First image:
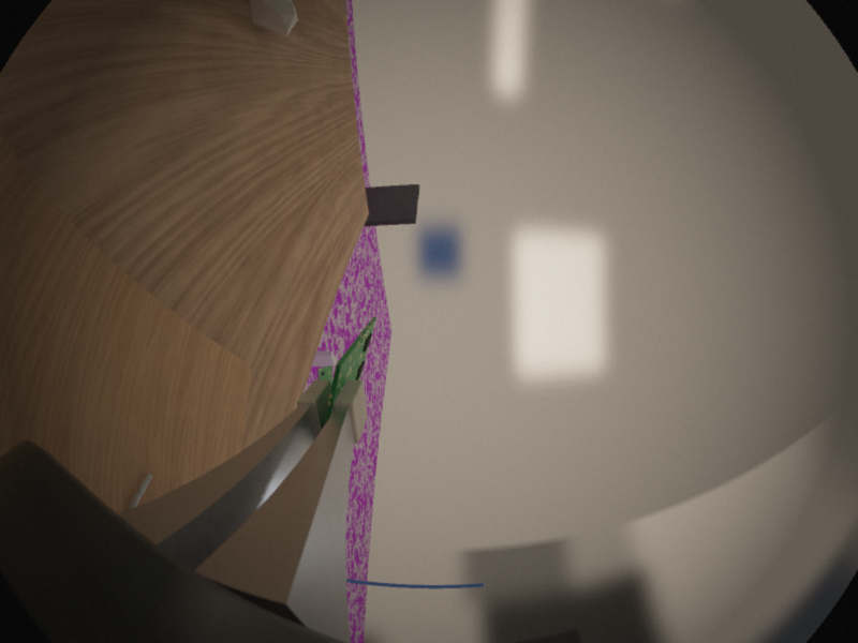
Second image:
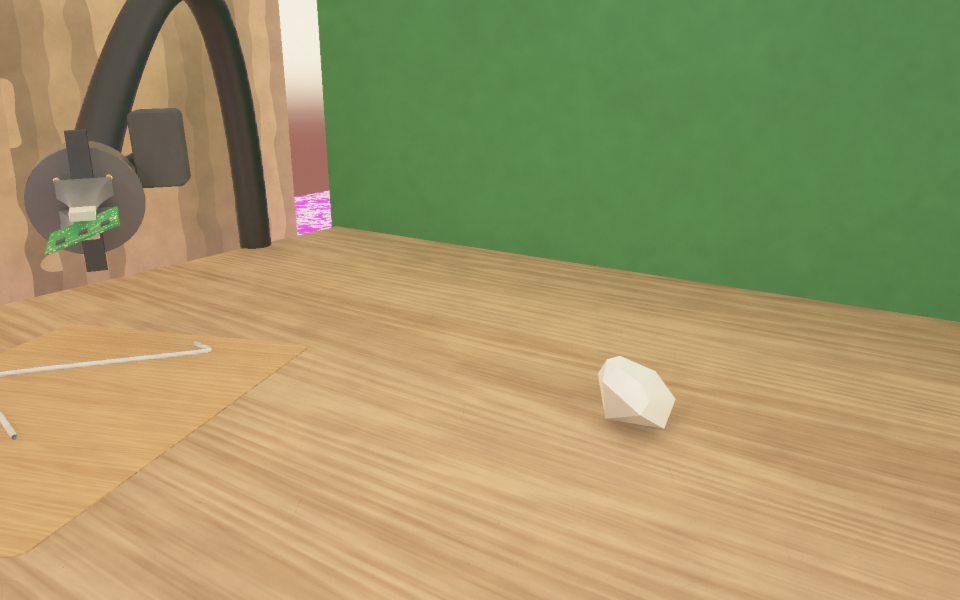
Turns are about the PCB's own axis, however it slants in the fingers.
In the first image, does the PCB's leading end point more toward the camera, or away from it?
away
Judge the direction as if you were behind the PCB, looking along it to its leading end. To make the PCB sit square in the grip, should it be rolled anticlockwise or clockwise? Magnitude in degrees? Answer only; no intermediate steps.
19° anticlockwise
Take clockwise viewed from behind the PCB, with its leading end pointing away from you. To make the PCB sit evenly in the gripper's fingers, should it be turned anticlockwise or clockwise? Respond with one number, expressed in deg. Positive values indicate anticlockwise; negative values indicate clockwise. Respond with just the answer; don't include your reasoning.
19
